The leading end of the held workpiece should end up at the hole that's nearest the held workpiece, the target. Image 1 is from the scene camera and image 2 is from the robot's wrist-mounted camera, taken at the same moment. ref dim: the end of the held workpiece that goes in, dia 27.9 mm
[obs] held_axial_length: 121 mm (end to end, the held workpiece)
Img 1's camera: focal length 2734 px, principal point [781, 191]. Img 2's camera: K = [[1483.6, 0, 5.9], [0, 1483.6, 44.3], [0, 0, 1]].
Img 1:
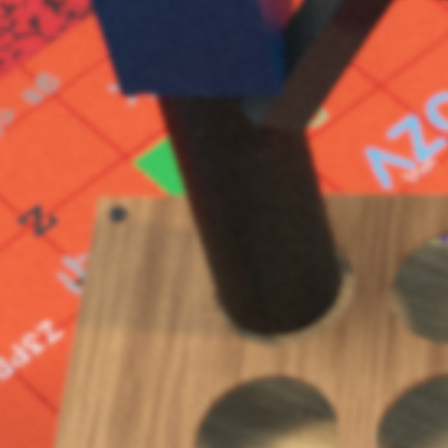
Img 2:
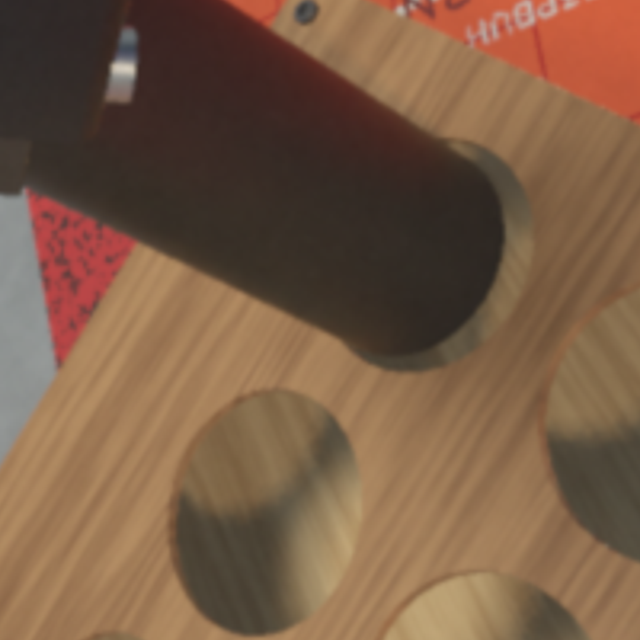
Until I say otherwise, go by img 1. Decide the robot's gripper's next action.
It's lined up and straight, so push it straight in.
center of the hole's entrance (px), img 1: [284, 287]
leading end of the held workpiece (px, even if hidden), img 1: [281, 289]
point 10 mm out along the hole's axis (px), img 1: [277, 262]
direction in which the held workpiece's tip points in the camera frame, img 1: [0.01, 0.60, 0.80]
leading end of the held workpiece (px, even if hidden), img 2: [413, 253]
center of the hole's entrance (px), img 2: [420, 252]
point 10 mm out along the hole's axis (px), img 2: [374, 225]
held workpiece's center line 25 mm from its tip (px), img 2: [293, 185]
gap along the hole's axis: 0.2 mm
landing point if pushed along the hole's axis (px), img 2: [414, 254]
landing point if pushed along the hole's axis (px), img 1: [281, 290]
